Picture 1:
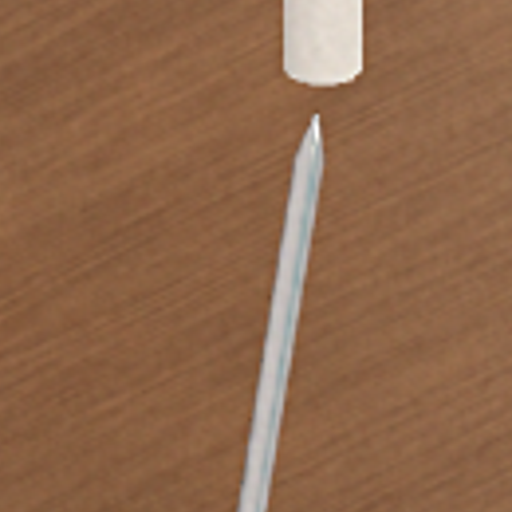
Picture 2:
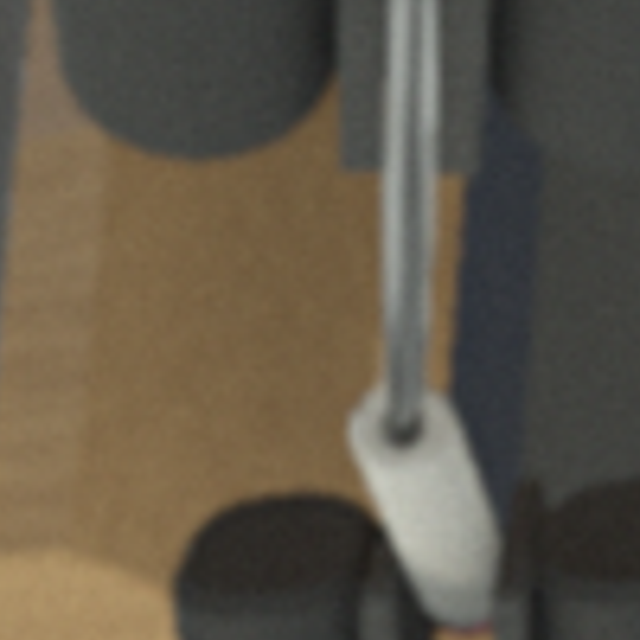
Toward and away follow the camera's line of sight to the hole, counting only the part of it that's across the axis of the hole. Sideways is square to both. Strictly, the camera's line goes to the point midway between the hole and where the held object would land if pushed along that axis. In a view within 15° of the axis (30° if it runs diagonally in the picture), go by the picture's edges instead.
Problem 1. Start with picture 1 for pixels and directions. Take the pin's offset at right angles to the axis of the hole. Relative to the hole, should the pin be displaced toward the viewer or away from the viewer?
Away from the viewer
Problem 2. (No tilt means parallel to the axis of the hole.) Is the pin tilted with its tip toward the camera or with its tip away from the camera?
It's tilted 5° with its tip toward the camera.
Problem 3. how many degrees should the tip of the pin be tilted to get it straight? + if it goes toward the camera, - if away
-5°
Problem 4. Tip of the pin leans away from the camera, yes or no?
No
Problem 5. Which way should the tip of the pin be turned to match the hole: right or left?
Left
